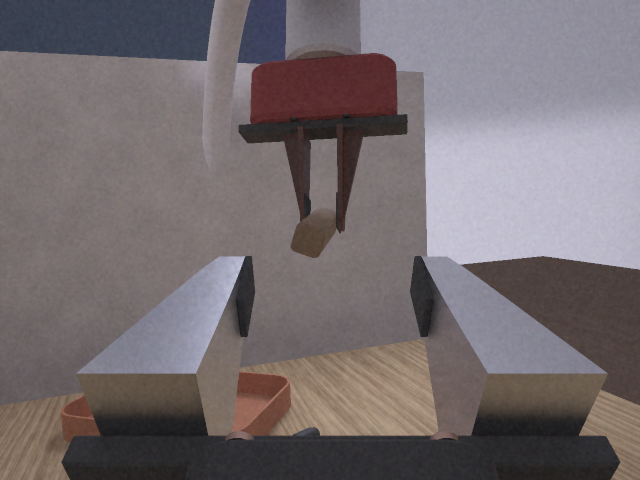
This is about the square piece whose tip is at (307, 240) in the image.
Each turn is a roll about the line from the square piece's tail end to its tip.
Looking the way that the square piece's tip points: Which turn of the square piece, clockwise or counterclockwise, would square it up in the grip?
Clockwise
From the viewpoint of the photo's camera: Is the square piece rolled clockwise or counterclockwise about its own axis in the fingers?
Clockwise
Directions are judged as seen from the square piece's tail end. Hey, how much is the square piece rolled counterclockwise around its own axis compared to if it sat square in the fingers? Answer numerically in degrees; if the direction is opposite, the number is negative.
+20
